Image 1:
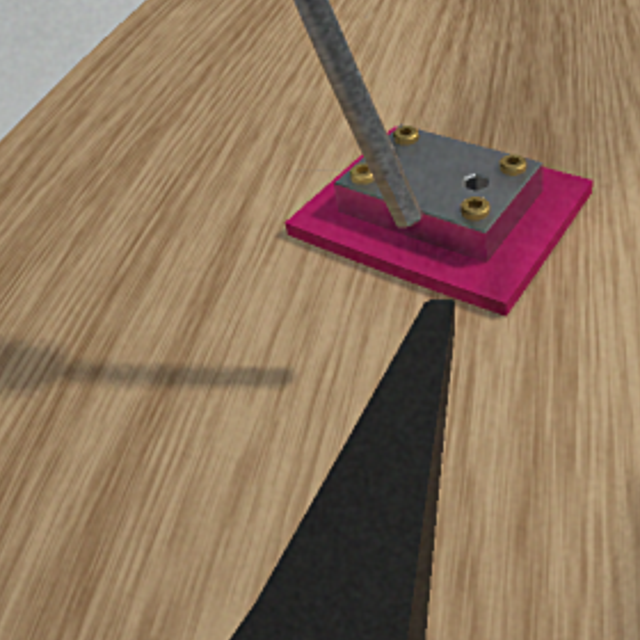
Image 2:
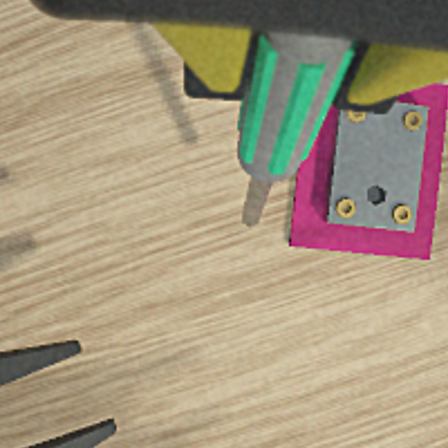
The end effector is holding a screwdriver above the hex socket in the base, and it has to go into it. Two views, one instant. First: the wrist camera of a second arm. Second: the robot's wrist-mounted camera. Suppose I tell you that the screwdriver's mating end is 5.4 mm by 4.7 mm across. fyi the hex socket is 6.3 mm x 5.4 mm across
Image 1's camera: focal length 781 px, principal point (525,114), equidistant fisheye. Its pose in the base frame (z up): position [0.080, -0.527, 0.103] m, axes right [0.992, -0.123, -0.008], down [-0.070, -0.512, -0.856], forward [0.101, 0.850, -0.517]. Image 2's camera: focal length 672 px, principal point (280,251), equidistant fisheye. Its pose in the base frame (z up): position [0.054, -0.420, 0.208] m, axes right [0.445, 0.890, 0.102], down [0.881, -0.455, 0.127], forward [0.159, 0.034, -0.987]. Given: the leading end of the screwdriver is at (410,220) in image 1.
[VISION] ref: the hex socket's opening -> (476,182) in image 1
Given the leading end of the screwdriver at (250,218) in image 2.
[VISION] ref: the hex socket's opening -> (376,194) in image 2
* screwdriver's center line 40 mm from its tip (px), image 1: (318,17)
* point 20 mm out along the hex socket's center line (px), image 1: (472,110)
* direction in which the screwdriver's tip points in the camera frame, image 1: [0.33, 0.87, 0.36]
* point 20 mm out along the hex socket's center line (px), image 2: (392,197)
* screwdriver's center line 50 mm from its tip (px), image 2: (268,155)
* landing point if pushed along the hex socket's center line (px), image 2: (246,213)
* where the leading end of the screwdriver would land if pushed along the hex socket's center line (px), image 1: (421,307)
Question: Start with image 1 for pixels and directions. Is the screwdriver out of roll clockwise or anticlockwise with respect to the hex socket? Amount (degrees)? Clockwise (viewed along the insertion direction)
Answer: Unclear from this view: probably between 6.0° clockwise and 26.0° anticlockwise. I'd look again from closer, or from another side.
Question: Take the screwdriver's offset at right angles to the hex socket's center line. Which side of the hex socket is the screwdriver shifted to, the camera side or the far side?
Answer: The camera side, 41 mm.
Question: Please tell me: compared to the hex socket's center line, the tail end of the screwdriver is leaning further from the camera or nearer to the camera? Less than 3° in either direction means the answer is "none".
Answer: further
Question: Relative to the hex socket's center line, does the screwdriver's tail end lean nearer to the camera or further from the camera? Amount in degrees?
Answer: further, 11.0°
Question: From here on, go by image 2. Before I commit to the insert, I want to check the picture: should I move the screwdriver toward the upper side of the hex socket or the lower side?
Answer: Move it toward the upper side in the picture.
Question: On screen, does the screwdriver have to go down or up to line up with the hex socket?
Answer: Up
